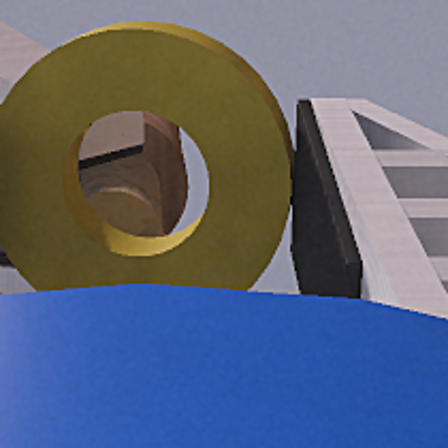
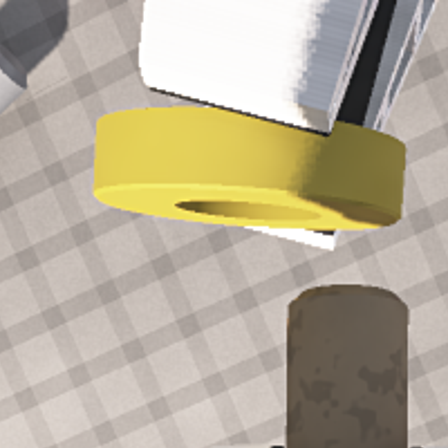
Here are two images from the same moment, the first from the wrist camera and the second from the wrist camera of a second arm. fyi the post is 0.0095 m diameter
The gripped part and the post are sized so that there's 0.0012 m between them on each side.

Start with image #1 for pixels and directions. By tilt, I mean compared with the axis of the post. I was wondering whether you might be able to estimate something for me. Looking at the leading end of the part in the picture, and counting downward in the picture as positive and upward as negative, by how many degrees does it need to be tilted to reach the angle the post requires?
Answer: +3°

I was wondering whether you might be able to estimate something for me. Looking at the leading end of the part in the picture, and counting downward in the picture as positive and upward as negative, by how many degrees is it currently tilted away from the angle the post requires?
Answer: -3°

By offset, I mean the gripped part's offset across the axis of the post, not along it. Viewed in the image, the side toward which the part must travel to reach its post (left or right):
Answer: Left

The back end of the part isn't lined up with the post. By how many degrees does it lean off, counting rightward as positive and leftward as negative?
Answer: -10°

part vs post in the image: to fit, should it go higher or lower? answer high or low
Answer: low

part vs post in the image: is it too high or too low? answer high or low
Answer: high
